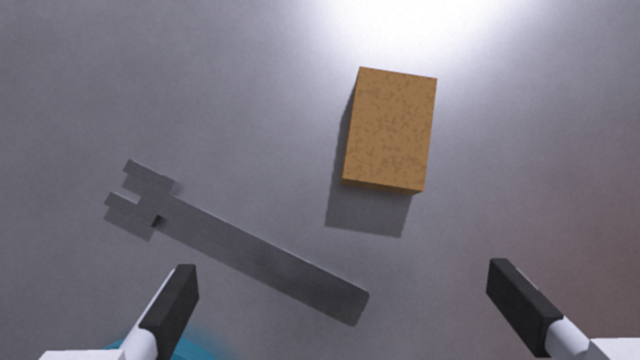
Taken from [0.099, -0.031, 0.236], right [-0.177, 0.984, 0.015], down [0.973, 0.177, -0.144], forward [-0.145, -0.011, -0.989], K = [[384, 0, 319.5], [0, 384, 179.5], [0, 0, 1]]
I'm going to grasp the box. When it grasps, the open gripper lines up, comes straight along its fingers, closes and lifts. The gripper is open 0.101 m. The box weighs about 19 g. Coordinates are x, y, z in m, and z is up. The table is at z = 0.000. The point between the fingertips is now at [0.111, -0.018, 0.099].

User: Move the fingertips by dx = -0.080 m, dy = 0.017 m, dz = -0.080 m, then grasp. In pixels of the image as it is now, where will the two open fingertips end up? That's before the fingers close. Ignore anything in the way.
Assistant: [298, 131] and [470, 128]

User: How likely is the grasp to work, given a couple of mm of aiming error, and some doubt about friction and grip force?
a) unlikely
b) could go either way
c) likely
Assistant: c
